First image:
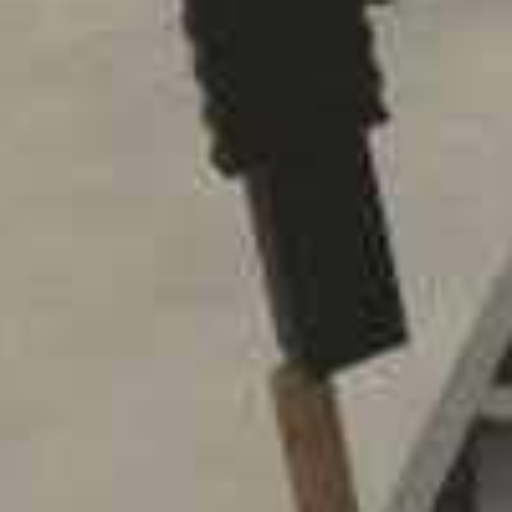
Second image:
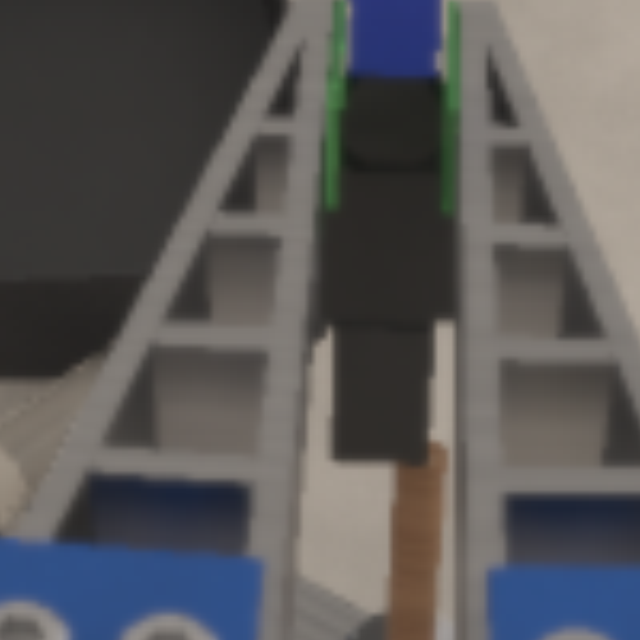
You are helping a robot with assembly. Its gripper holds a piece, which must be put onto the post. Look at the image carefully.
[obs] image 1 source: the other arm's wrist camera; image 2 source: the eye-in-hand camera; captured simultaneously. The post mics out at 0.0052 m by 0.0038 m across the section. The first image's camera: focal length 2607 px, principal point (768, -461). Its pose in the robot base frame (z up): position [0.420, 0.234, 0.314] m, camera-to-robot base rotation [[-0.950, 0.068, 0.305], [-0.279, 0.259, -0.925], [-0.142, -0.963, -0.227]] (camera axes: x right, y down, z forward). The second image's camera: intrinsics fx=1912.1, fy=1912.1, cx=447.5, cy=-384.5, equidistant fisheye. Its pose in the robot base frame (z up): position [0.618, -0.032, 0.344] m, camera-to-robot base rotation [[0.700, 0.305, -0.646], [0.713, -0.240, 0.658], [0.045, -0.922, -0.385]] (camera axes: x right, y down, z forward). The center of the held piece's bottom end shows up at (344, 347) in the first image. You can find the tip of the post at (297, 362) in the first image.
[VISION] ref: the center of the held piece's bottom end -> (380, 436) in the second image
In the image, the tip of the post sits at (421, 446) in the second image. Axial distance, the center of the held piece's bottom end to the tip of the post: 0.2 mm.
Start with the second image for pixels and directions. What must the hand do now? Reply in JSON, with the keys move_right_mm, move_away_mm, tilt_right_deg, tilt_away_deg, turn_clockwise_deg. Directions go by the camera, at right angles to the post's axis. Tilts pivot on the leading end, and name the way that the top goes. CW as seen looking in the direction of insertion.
{"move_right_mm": 4.0, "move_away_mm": -0.9, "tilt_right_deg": 0, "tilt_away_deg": 1, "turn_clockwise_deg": 13}
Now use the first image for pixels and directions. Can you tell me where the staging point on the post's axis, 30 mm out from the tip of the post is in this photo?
(229, 34)
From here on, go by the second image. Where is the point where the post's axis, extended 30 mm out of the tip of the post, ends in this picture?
(434, 216)
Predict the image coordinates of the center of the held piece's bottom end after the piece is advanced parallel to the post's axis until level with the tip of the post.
(380, 438)
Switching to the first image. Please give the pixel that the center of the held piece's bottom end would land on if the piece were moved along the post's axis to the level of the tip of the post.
(345, 349)
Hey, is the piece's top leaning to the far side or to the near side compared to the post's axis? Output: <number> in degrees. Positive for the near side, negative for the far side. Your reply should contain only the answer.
-1
